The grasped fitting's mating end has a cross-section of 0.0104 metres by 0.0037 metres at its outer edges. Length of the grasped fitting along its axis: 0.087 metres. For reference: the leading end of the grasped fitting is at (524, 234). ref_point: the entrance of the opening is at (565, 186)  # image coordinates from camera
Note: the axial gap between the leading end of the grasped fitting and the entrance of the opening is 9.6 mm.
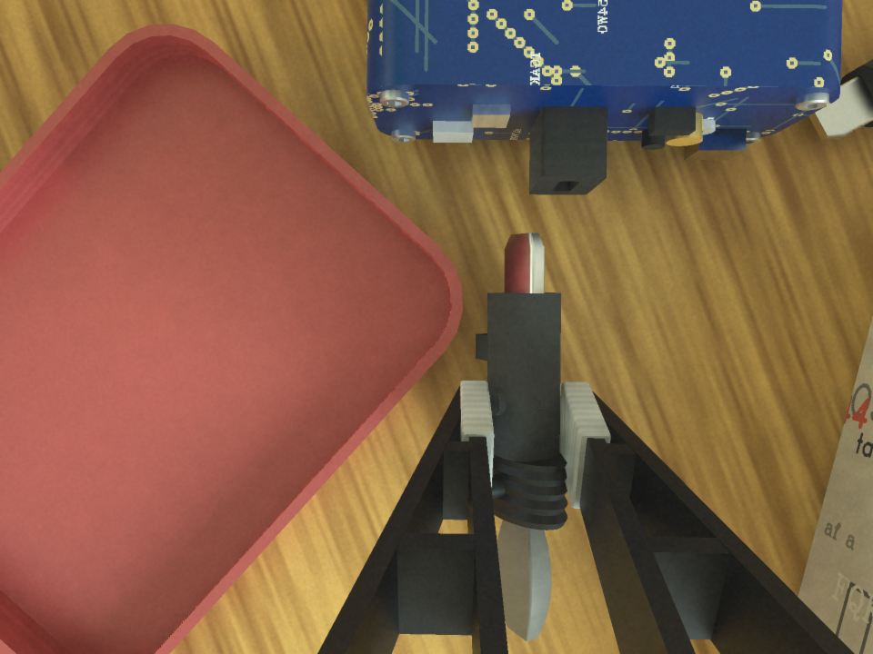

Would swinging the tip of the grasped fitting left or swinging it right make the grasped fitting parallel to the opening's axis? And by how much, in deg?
0°
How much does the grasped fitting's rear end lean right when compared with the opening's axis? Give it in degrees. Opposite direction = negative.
0
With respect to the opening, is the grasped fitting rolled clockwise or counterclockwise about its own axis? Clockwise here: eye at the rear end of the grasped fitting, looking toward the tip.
clockwise
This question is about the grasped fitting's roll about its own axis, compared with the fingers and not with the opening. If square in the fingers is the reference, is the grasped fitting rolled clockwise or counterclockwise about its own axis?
clockwise
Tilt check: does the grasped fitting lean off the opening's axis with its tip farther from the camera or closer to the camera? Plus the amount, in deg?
3° closer
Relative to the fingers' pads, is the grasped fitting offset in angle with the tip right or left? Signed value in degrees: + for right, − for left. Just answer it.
-1
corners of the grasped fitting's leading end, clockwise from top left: (509, 234), (530, 232), (540, 233), (518, 235)
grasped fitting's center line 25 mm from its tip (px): (523, 351)
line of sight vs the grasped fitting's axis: 86°
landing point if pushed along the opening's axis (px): (524, 188)
